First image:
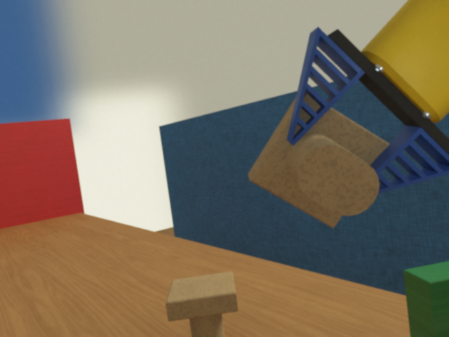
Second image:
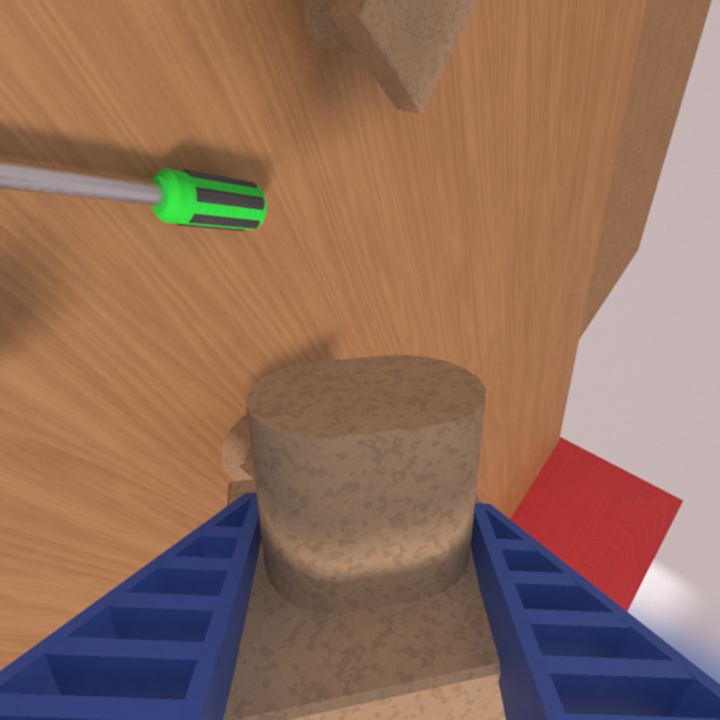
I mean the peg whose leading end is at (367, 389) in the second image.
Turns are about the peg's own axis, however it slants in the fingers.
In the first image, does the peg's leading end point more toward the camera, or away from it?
toward
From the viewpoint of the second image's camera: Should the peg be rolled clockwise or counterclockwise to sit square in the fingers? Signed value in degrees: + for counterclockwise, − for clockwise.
-11
